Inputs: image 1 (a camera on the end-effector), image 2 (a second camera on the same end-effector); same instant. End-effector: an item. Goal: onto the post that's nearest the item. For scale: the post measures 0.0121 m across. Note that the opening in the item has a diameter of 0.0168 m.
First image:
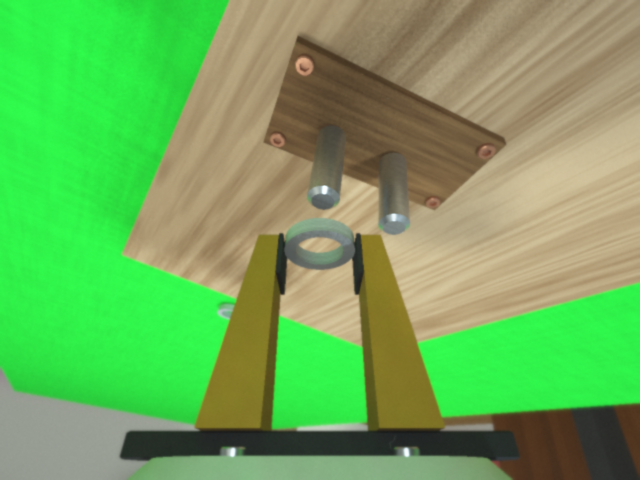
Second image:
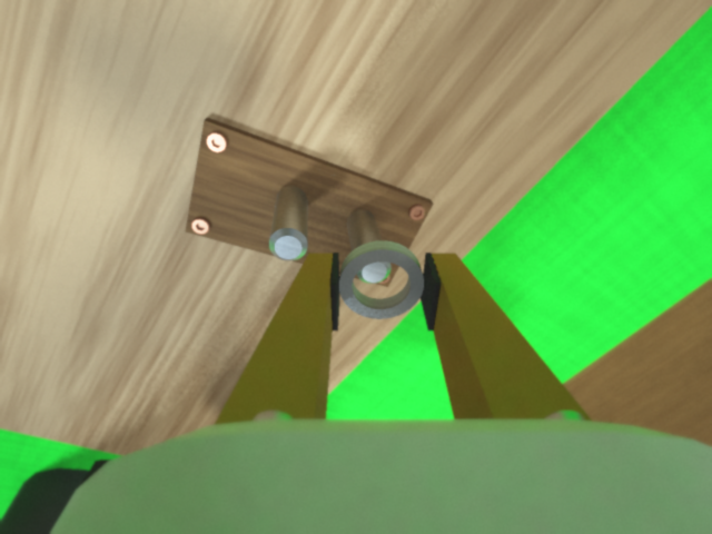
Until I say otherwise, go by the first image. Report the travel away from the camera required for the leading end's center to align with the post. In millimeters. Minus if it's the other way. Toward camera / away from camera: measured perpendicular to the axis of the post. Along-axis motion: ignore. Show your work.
The first image: leading end at [319, 239], post at [322, 201]
The second image: leading end at [380, 276], post at [374, 272]
Let g be the gap along the axis, d the offset away from the first image's camera, and s the offset to the right in the first image
s ≈ 0.8 mm
In the first image it looks 13.2 mm out along the axis: 0.73 g + 0.68 d = 13.2
In the second image it looks 1.6 mm out along the axis: 0.58 g - 0.77 d - 0.27 s = 1.6
Solving: g = 11.9 mm, d = 6.6 mm
=> -6.6
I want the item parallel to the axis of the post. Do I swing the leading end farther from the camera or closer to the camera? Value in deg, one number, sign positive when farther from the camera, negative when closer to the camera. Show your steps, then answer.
If it were straight, the item would be seen about 53° from end-on
It's seen about 54° from end-on
Its tail end leans 54 - 53 = 1° farther from the camera, so its leading end points closer to the camera
=> 1
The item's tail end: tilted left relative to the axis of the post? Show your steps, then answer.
Leading end at [319, 239]
10 mm back along its center line: [319, 263]
If it were straight, that would be at [316, 262]
The difference has a component of 3.3 px right
At about 2.95 px/mm, that's 3.3 / 2.95 = 1.1 mm
Its tail end leans asin(1.1 / 10) = 6° that way, so its leading end points left
=> no
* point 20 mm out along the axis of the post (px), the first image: [316, 246]
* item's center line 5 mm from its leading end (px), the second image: [381, 285]
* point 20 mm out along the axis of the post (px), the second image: [384, 310]
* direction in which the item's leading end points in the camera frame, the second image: [0.00, -0.57, 0.82]
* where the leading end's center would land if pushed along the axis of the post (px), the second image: [374, 255]
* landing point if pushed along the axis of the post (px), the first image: [323, 214]
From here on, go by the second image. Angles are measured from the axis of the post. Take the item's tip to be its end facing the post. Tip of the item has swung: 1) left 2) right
2
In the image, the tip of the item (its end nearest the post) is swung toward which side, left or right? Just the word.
right
